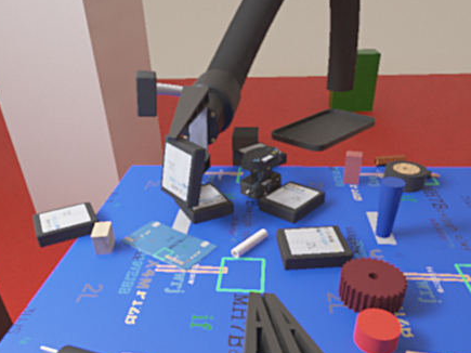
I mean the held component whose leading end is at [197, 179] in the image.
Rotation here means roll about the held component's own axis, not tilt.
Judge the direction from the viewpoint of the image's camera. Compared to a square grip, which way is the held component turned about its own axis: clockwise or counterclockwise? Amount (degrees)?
Clockwise, 12 deg
